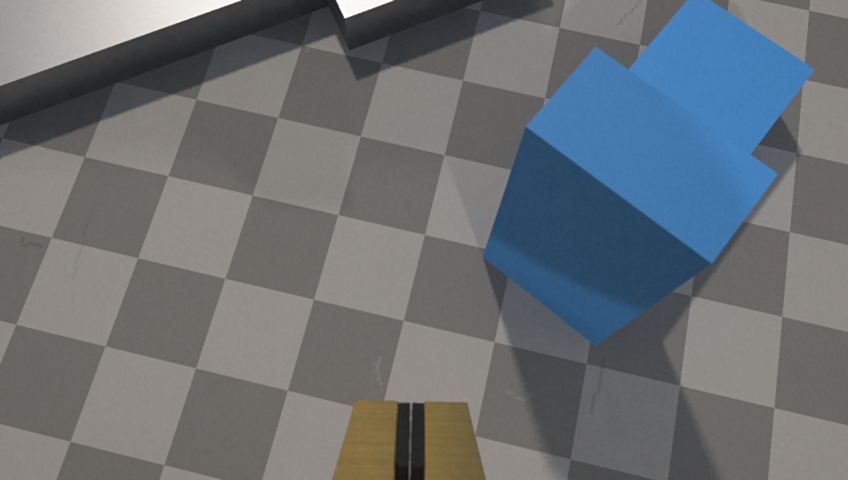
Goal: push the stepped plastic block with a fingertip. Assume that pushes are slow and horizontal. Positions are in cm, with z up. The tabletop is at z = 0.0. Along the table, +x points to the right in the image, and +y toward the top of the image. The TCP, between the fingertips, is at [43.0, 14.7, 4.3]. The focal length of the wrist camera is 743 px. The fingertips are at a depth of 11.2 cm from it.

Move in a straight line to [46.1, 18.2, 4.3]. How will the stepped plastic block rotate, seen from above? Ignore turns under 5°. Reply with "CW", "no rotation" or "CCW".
no rotation
